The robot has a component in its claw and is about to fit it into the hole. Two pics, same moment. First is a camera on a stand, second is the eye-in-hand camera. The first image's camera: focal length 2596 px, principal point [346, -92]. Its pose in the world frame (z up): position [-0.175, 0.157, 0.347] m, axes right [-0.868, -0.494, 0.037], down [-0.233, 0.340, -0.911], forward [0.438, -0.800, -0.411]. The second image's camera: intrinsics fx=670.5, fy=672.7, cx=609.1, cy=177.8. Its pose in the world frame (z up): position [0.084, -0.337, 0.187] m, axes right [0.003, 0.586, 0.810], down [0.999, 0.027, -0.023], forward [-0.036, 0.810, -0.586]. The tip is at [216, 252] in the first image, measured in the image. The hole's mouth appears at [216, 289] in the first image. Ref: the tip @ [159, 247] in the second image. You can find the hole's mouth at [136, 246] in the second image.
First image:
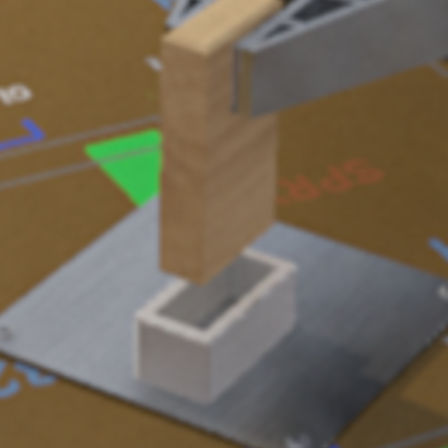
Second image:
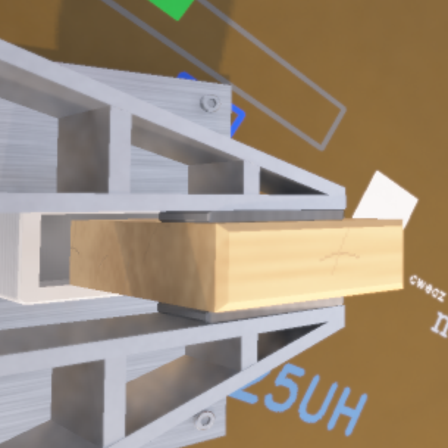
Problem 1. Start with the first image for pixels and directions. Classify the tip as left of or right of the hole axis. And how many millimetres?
0 mm

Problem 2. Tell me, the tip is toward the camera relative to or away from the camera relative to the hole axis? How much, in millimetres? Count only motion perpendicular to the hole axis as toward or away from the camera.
0 mm

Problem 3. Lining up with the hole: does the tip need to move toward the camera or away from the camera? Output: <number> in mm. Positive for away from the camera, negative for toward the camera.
0
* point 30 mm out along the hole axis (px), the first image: [219, 177]
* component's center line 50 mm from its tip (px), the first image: [221, 59]
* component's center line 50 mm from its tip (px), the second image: [287, 257]
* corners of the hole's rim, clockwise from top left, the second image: [40, 214], [218, 212], [217, 273], [38, 287]
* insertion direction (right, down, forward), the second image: [-0.81, 0.02, 0.59]
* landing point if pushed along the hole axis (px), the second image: [139, 245]
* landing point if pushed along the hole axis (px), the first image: [215, 290]
